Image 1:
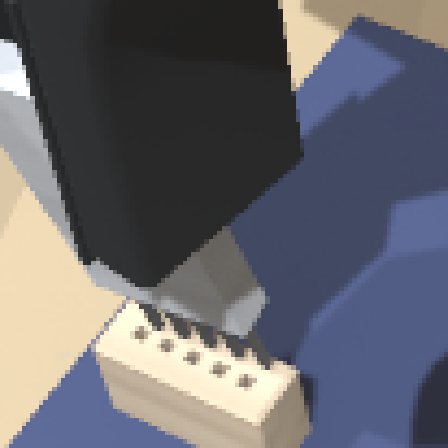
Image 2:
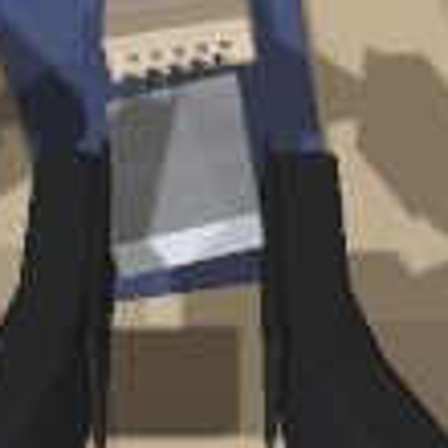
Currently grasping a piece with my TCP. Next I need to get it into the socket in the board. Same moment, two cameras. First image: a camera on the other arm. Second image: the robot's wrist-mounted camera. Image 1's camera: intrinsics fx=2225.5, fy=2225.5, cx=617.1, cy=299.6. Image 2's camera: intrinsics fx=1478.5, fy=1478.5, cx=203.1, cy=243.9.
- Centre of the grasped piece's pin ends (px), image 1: x=212, y=344
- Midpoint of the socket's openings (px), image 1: x=193, y=356
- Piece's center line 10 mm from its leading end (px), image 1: x=172, y=279
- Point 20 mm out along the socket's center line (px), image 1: x=145, y=198
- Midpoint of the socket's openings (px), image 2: x=179, y=52
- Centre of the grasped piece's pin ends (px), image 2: x=172, y=67
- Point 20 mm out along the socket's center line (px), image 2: x=179, y=168
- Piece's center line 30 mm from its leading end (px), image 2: x=186, y=214
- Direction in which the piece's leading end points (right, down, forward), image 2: [-0.06, -0.55, 0.83]
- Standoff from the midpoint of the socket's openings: 0.6 mm
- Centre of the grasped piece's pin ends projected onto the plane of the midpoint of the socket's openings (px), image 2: x=172, y=63
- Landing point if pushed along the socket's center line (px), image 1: x=213, y=349
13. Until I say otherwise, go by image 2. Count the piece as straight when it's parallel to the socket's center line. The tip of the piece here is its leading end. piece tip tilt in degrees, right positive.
-3
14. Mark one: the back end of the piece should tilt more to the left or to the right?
left
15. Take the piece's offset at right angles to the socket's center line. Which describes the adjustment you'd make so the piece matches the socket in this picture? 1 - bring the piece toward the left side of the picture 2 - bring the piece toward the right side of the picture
2
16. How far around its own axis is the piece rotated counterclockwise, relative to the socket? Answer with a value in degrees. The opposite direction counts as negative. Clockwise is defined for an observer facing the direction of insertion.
+3
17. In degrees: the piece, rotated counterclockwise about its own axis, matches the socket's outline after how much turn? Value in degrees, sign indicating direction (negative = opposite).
-3
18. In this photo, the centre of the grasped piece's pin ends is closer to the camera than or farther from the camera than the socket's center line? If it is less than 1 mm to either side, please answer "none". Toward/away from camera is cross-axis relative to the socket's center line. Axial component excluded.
Farther
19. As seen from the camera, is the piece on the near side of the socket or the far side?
far
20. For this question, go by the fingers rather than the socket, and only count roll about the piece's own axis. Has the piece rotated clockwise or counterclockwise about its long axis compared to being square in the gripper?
Counterclockwise
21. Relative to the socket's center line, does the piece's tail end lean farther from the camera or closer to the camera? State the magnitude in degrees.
Closer, 9°
